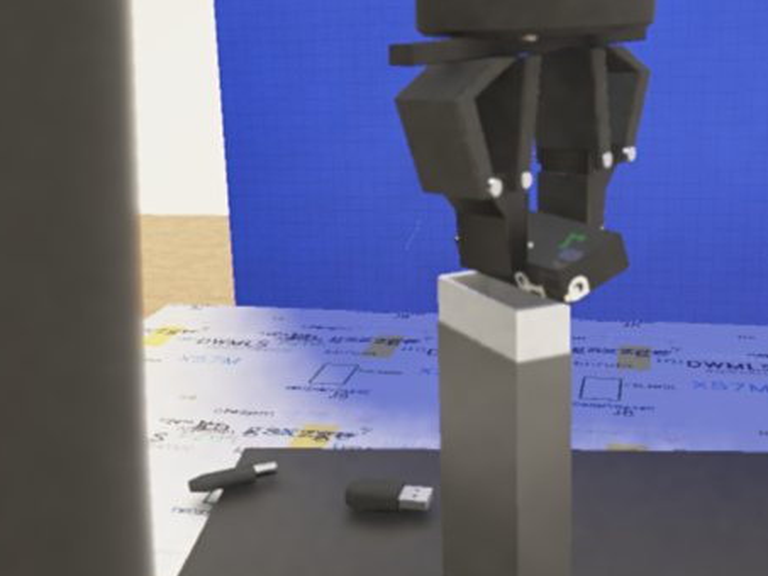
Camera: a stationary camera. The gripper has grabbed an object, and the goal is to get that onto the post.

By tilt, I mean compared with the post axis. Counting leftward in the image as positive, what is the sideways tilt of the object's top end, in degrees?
16°

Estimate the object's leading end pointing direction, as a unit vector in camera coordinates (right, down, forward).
[0.33, 0.87, 0.38]

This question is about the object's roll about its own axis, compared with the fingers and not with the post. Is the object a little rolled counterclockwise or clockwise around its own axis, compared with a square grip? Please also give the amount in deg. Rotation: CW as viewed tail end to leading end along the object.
Clockwise, 20°

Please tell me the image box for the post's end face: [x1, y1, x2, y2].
[438, 268, 569, 312]

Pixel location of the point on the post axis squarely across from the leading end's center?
(500, 271)

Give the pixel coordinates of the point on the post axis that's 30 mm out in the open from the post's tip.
(499, 197)

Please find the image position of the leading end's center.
(542, 267)

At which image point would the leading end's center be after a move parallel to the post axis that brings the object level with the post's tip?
(542, 284)

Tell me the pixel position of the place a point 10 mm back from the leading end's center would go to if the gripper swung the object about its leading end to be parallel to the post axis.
(542, 237)

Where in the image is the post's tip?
(500, 288)

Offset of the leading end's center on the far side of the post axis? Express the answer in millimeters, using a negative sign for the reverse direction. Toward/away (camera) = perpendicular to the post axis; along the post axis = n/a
4.8

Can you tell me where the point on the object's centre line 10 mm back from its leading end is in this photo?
(534, 240)

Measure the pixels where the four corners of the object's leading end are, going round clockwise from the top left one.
(463, 268), (520, 235), (630, 267), (568, 306)

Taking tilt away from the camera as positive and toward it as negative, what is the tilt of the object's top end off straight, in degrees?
-12°

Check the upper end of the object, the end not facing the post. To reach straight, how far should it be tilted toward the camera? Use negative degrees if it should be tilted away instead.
-12°

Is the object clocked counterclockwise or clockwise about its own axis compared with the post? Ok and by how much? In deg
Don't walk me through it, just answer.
Counterclockwise, 4°

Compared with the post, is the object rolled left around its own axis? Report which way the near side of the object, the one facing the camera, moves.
No

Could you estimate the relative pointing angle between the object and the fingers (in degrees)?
19°

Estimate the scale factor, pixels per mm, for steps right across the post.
3.1

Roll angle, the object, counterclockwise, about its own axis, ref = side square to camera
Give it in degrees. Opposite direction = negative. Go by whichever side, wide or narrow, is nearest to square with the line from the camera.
31
